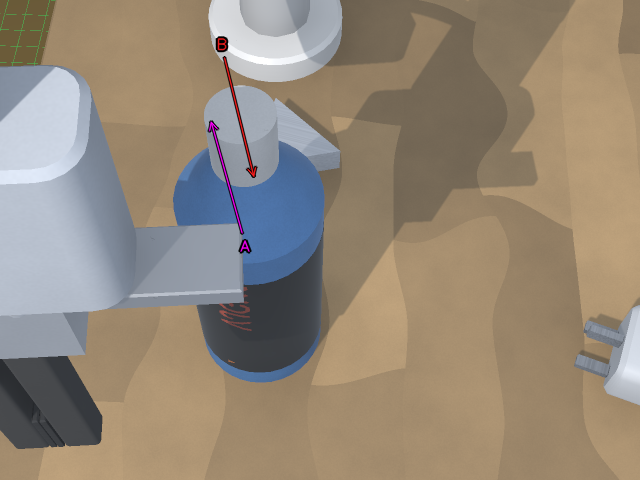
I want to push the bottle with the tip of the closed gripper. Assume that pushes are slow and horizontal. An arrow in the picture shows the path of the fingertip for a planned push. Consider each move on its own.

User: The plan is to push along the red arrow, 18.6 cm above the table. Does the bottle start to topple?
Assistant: Yes

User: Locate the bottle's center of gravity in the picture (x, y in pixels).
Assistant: [255, 259]

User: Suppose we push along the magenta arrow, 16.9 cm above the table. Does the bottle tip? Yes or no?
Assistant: Yes
